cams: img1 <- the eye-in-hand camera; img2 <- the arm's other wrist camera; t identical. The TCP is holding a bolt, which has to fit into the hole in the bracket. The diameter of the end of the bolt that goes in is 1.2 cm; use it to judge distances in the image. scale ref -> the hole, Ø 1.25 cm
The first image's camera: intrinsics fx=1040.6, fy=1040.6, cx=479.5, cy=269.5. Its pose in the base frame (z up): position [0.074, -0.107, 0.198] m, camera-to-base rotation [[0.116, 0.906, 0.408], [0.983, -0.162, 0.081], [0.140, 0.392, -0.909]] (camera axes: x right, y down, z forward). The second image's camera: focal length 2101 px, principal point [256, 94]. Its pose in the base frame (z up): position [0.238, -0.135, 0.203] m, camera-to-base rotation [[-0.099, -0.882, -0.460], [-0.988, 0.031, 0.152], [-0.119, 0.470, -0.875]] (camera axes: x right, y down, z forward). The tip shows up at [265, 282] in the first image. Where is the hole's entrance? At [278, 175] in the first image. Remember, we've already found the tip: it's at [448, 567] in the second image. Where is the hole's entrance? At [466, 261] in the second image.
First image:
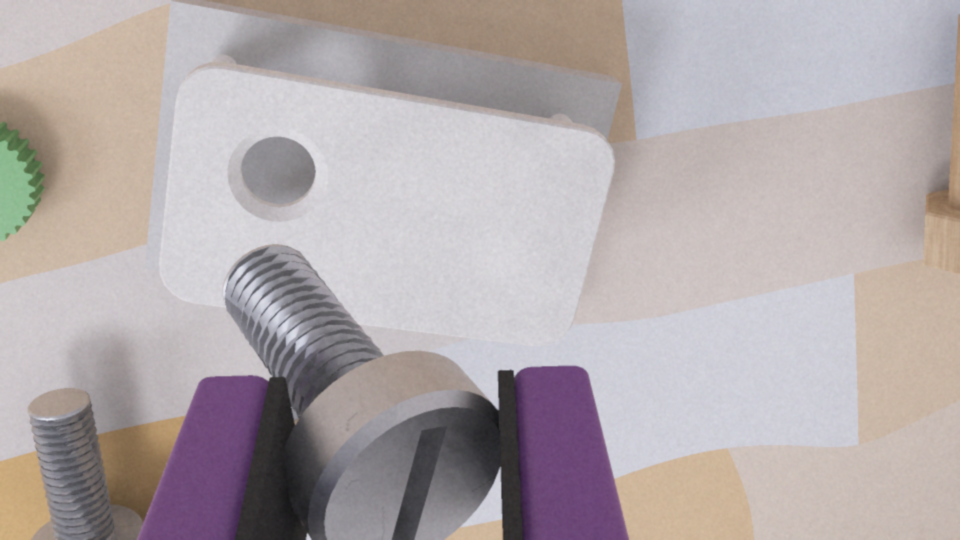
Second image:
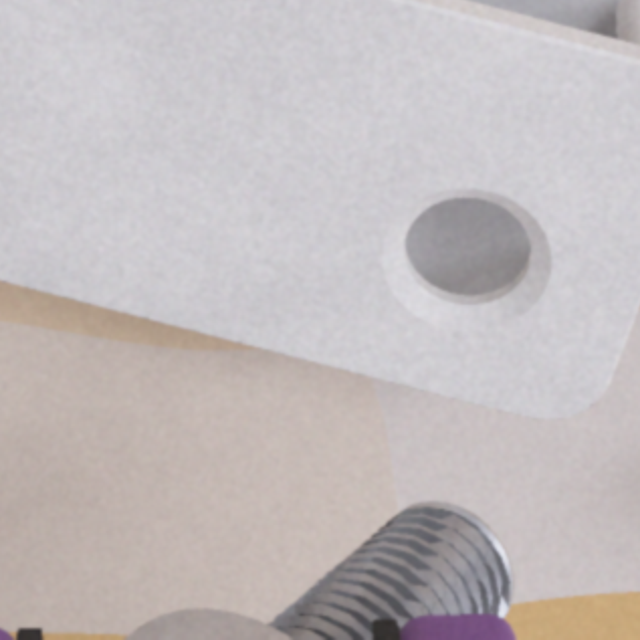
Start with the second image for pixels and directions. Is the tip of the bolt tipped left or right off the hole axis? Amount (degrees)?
right, 23 degrees
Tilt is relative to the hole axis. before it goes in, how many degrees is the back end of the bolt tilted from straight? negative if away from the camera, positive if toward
+13°
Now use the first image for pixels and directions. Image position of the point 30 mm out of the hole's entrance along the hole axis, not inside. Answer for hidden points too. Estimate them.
[270, 241]
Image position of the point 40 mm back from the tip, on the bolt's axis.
[414, 485]
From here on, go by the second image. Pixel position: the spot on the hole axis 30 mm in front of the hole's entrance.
[455, 451]
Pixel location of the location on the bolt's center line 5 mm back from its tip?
[421, 594]
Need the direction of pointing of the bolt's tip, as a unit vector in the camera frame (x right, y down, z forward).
[0.50, -0.22, 0.84]
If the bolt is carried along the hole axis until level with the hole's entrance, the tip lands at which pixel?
[466, 262]
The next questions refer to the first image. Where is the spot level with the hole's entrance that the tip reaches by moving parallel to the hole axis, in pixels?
[277, 174]
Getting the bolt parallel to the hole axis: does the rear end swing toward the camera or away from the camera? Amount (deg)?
toward, 7 degrees
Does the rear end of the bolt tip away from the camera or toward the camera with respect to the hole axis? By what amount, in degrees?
away, 7 degrees
